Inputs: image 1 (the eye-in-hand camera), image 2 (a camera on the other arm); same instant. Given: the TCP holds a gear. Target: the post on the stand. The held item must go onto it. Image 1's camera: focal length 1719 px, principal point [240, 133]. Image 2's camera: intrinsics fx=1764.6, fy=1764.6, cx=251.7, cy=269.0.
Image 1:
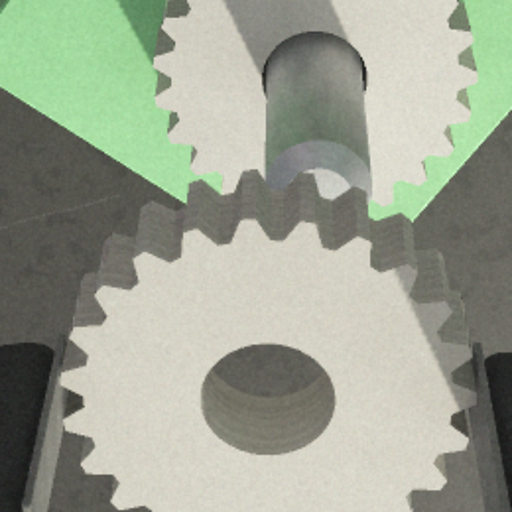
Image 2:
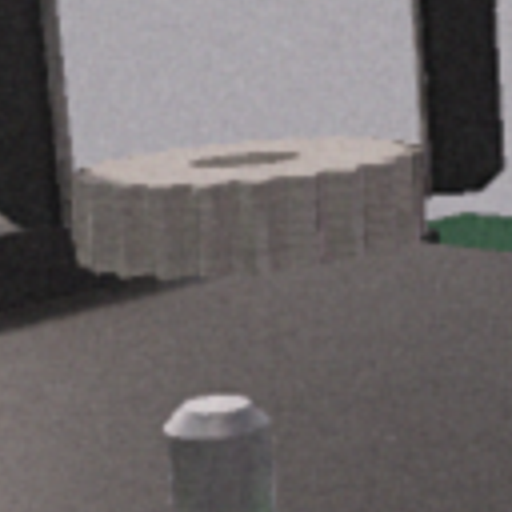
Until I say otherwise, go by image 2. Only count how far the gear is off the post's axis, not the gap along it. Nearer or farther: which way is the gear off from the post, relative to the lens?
Farther
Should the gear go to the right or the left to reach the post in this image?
The left
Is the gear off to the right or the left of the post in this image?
The right
